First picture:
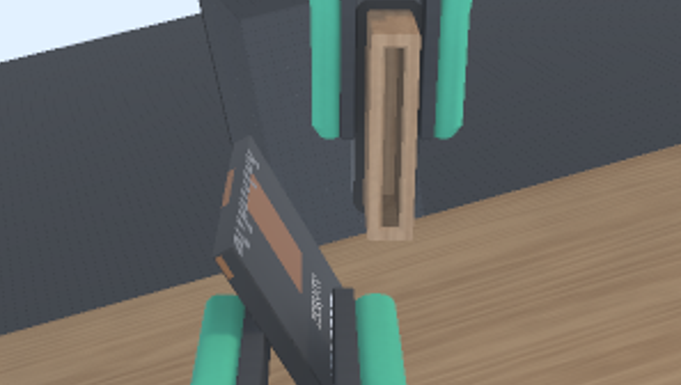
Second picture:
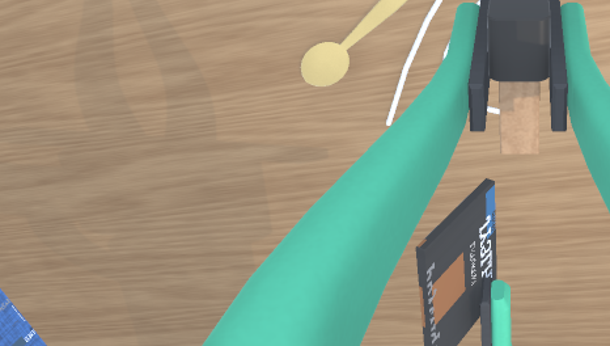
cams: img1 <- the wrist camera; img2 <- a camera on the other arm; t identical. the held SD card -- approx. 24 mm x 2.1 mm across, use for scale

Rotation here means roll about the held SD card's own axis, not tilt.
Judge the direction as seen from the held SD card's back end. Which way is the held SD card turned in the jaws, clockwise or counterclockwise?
Counterclockwise
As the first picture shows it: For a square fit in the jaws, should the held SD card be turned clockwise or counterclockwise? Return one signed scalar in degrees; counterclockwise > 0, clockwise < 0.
-29.3
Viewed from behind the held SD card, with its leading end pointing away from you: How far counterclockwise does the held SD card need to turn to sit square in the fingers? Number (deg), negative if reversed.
-29.3
